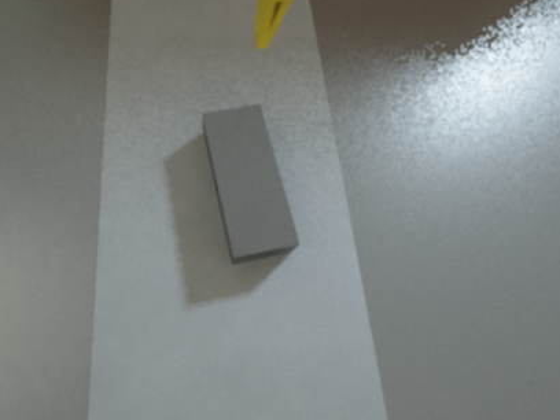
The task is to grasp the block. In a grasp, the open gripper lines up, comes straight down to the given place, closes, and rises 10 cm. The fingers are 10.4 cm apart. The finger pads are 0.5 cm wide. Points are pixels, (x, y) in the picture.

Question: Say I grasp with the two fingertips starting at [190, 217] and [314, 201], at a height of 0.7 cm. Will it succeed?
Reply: Yes
